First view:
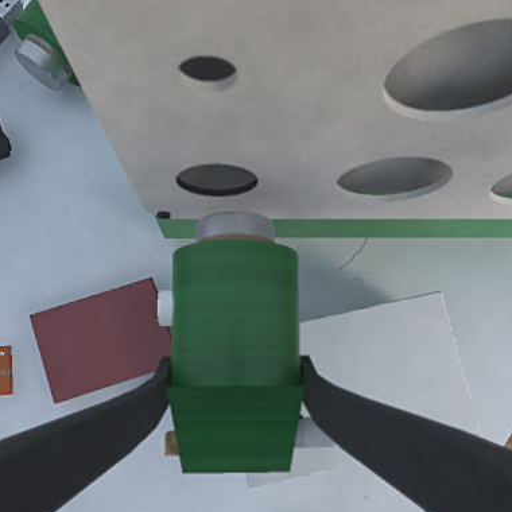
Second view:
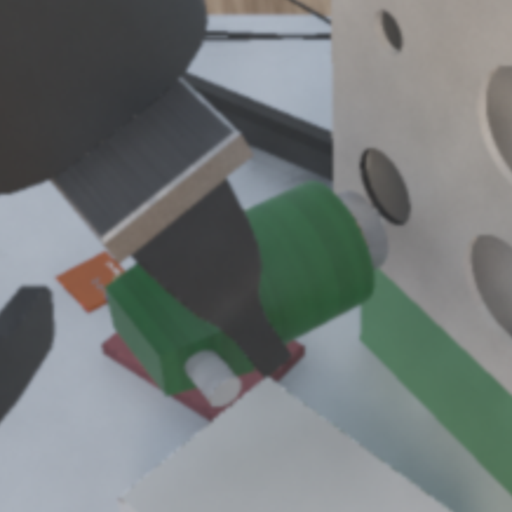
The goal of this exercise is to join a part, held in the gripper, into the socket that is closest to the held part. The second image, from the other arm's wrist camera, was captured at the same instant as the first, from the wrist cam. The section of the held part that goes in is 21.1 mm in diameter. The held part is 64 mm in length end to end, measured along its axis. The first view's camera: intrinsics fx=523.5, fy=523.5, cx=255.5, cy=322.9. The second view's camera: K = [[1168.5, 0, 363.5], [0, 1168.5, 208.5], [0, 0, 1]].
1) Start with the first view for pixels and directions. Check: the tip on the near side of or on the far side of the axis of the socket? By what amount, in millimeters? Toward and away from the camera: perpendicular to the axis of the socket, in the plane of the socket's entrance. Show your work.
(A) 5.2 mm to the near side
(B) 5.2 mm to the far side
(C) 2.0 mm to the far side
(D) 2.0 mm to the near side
The first view: tip at (235, 224), socket at (217, 181)
The second view: tip at (364, 227), socket at (384, 187)
Let g be the gap along the axis, d the offset away from the first view's camera, and s the offset to the right in the first view
s ≈ 4.8 mm
In the first view it looks 11.0 mm out along the axis: 0.92 g + 0.38 d - 0.01 s = 11.0
In the second view it looks 7.0 mm across the axis (down is positive): 0.66 d + 0.75 s = 7.0
Solving: g = 9.9 mm, d = 5.2 mm
Final answer: B

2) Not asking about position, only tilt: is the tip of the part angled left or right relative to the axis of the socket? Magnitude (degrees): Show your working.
Tip at (235, 224)
50 mm back along its center line: (236, 412)
If it were straight, that would be at (236, 412)
The difference has a component of 0.7 px left
At about 3.9 px/mm, that's 0.7 / 3.9 = 0.2 mm
Its back end leans asin(0.2 / 50) = 0° that way
Final answer: 0°
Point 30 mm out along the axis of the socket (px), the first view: (217, 294)
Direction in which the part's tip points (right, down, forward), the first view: [-0.01, -0.99, 0.13]
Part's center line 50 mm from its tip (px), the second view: (189, 314)
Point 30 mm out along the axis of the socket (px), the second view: (285, 234)
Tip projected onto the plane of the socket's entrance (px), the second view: (395, 212)
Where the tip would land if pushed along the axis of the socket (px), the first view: (235, 189)
